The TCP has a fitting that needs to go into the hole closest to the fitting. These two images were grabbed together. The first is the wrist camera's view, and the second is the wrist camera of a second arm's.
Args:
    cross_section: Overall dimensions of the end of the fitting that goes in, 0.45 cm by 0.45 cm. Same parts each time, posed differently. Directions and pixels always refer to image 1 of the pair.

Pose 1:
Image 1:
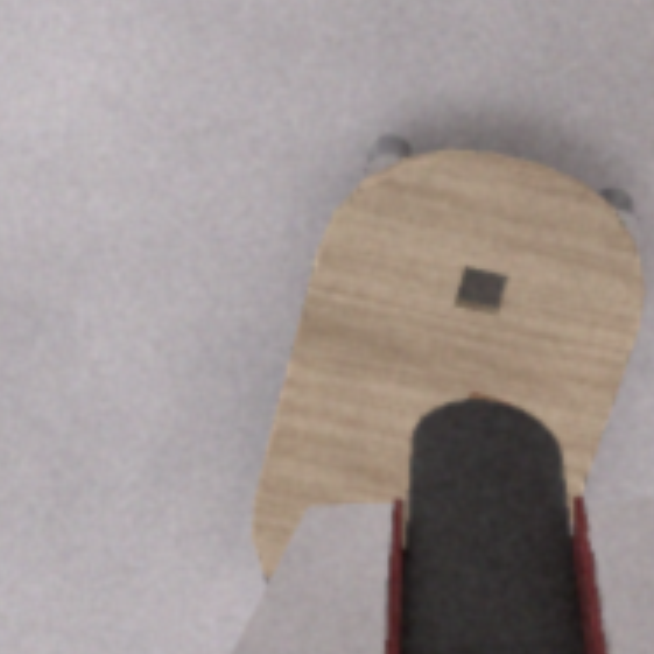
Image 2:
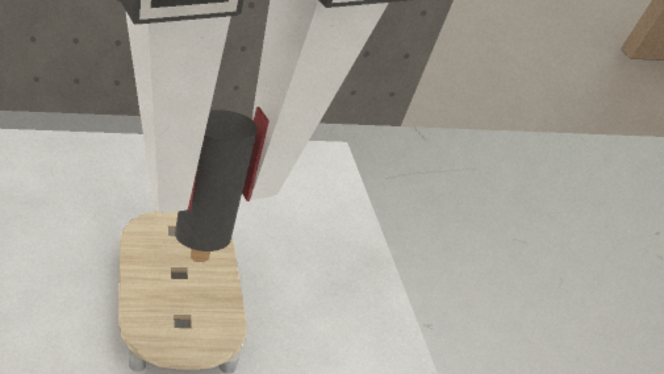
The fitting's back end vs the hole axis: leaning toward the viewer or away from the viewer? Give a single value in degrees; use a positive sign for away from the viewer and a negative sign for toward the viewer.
-1

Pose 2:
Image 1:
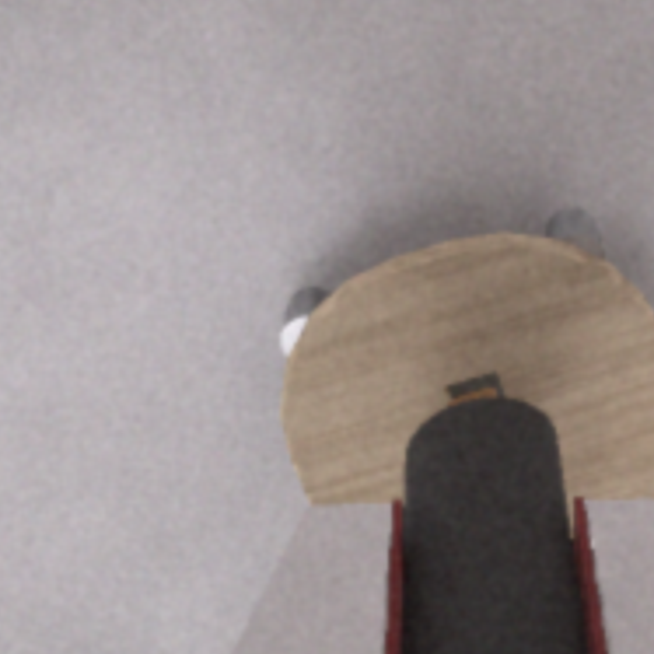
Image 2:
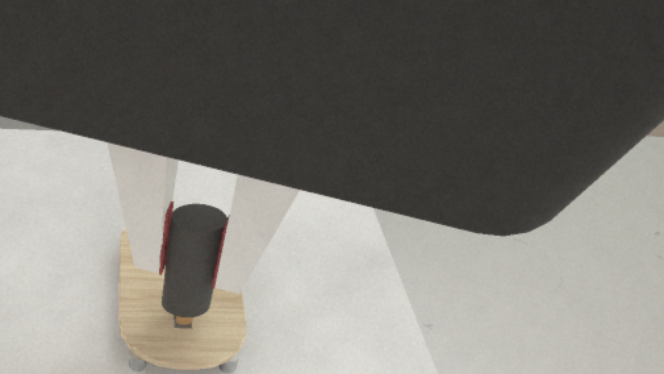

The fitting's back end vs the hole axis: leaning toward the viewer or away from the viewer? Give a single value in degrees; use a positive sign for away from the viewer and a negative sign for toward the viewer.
0

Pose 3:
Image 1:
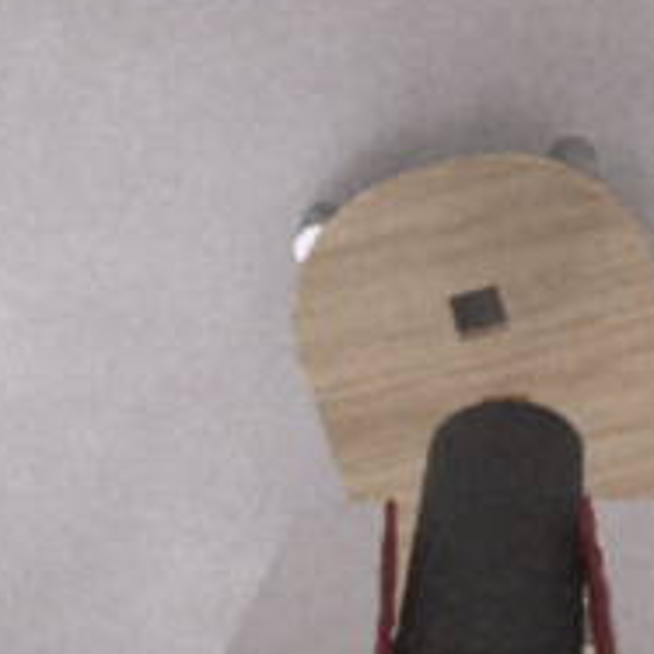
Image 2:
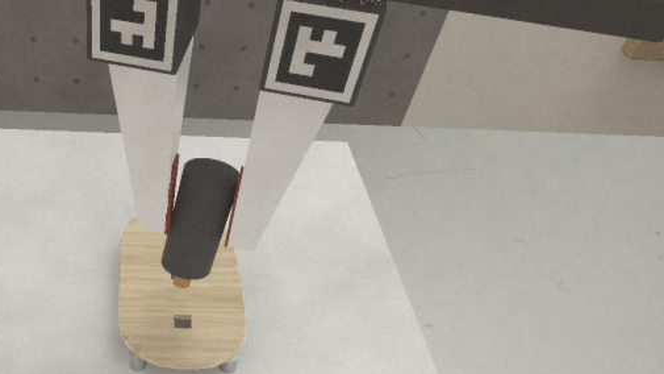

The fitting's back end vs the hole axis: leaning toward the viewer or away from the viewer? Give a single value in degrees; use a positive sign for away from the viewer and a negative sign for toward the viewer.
1
